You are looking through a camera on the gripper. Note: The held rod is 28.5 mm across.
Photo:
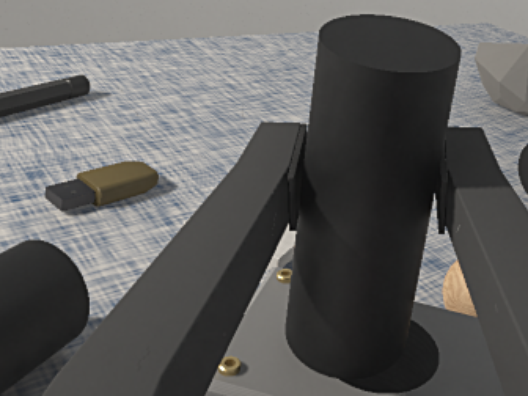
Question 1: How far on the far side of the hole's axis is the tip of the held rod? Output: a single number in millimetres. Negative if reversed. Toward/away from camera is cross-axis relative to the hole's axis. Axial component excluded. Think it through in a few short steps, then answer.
Lower end at (346, 329), hole at (378, 347)
Gap along the axis ≈ 2.0 mm
Pushed straight in, it lands at (345, 336)
Its miss has a component of 5.4 px away from the camera
Scale that way ≈ 2.86 px/mm
Offset = 5.4 / 2.86 = 1.9 mm
Final answer: 1.9
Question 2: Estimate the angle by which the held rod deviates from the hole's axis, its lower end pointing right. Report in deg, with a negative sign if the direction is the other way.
0
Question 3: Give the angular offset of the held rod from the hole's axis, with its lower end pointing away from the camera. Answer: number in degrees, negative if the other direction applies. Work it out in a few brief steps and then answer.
If it were straight, the held rod would be seen about 54° from end-on
It's seen about 46° from end-on
Its back end leans 54 - 46 = 8° toward the camera, so its lower end points away from the camera
Final answer: 8
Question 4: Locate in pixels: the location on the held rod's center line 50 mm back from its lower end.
(375, 143)
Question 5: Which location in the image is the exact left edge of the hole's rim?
(317, 337)
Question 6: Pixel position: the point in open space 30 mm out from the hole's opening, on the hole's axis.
(398, 231)
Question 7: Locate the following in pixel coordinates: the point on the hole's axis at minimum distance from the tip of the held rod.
(379, 340)
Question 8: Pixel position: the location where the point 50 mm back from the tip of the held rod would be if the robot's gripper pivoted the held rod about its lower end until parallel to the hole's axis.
(379, 130)
